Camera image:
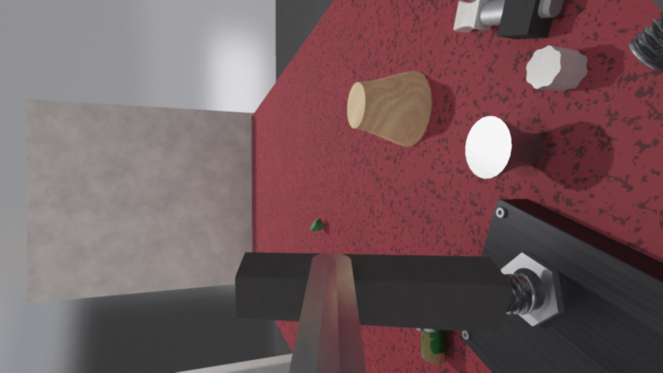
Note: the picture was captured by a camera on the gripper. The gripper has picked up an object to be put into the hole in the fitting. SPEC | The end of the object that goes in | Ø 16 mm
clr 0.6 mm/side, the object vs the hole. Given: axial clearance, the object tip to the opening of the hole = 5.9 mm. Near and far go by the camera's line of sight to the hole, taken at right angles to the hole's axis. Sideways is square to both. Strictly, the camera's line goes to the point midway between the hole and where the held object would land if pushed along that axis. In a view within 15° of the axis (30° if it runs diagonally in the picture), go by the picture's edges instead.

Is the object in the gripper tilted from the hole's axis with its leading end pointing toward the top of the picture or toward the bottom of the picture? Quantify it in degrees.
down, 9.0°

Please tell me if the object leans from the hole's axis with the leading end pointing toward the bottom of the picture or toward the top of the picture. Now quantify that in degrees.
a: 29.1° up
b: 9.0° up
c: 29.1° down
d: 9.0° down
d

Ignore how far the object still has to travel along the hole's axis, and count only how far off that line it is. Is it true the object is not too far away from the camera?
Yes

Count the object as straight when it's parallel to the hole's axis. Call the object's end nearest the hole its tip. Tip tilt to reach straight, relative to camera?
15.6° away from the camera.

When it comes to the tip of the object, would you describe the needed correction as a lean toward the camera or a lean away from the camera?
Away
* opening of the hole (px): [527, 288]
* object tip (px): [524, 294]
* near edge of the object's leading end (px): [535, 292]
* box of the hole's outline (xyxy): [510, 267, 545, 310]
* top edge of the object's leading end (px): [522, 275]
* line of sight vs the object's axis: 60.6°
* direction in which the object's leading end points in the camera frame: [1.00, 0.04, 0.03]
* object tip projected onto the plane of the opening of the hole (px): [536, 292]
